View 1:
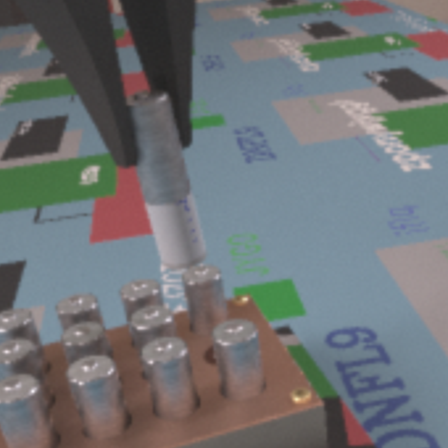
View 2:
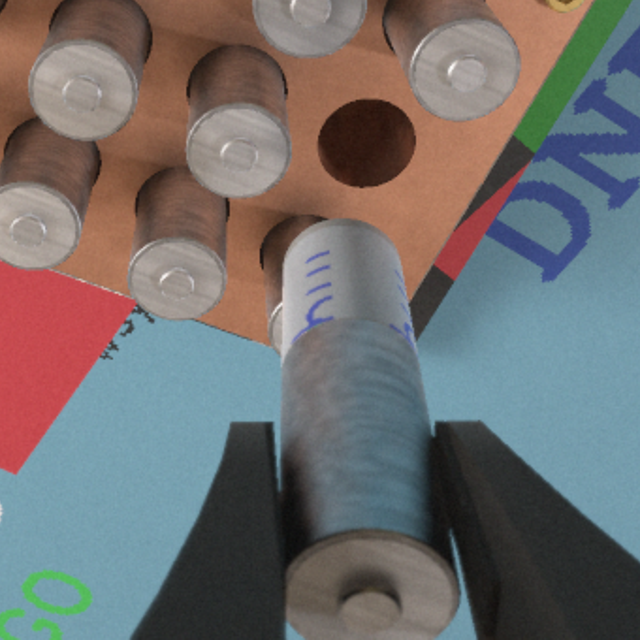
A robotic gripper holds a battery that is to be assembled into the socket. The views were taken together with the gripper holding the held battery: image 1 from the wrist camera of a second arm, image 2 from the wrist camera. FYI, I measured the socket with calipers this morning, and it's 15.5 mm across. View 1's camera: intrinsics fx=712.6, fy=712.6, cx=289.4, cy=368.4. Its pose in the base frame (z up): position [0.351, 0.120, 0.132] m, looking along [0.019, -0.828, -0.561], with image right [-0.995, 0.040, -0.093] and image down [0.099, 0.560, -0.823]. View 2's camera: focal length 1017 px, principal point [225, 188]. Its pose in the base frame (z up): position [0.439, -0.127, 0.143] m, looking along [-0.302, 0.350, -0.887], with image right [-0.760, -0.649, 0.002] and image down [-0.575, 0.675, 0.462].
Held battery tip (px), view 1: [184, 259]
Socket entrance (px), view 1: [225, 353]
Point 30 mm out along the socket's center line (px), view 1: [212, 276]
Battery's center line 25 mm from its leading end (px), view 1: [165, 184]
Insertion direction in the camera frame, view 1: [0.09, 0.82, 0.56]
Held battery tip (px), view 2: [341, 268]
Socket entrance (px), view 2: [366, 144]
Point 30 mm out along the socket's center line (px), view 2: [395, 241]
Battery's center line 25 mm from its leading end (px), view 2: [352, 397]
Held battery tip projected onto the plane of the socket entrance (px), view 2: [315, 135]
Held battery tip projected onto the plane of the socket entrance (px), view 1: [204, 361]

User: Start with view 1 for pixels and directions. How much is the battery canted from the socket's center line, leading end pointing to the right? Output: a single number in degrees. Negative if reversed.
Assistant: +3

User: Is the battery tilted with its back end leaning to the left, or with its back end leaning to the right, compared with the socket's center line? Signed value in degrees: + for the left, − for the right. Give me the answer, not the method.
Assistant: +3

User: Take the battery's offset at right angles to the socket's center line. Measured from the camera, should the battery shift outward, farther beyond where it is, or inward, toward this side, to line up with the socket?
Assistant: Outward

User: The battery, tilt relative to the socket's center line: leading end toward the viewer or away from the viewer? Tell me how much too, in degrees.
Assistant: 1° away

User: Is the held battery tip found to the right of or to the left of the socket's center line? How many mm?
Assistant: 7.6 mm left

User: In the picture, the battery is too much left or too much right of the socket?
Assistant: Too much left
